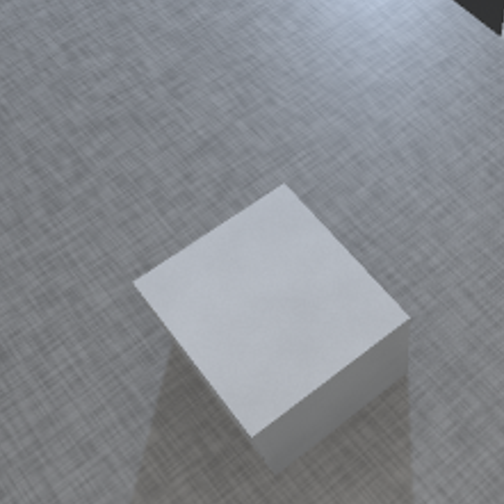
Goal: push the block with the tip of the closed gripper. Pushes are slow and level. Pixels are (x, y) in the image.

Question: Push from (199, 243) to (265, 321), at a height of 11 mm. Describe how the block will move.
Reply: It slides along with almost no turn.
